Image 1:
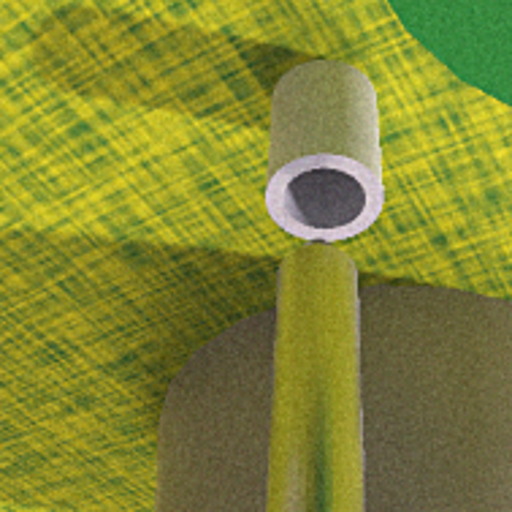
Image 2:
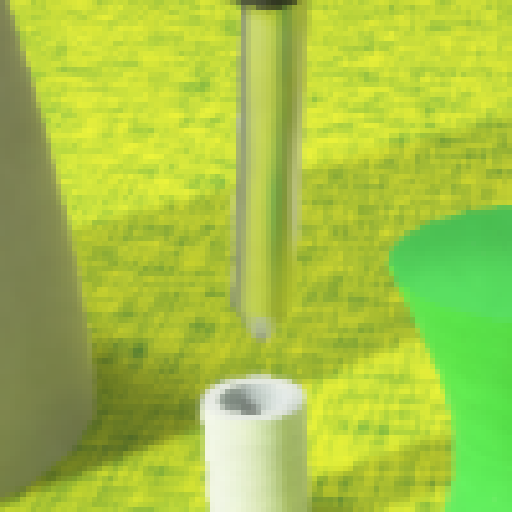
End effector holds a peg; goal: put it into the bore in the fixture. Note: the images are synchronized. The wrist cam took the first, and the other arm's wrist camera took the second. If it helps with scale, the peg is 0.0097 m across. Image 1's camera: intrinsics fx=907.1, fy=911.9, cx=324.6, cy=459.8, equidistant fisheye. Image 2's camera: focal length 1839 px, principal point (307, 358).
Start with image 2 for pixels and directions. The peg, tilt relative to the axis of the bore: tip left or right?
left

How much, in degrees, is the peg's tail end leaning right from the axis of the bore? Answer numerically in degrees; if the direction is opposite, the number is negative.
4.8

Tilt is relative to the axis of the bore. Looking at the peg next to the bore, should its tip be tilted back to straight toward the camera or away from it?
Its tip should be tilted back toward the camera.

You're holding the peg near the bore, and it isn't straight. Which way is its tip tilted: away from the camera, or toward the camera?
away

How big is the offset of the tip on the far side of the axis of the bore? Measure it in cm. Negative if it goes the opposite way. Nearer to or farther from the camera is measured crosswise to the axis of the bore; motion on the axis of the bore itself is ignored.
0.0

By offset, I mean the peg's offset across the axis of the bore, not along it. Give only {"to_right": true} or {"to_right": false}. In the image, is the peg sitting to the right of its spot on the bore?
{"to_right": true}
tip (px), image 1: (317, 245)
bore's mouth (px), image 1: (324, 199)
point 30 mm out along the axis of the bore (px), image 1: (324, 376)
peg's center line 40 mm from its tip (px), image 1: (315, 506)
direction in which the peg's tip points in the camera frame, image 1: [0.00, -0.79, 0.61]
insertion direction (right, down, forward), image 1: [0.00, -0.85, 0.52]
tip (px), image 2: (261, 337)
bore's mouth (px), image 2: (253, 398)
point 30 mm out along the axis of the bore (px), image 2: (244, 214)
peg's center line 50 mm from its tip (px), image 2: (274, 17)
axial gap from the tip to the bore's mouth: 1.0 cm
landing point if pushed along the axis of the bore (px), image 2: (264, 398)
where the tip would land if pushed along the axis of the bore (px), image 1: (318, 191)
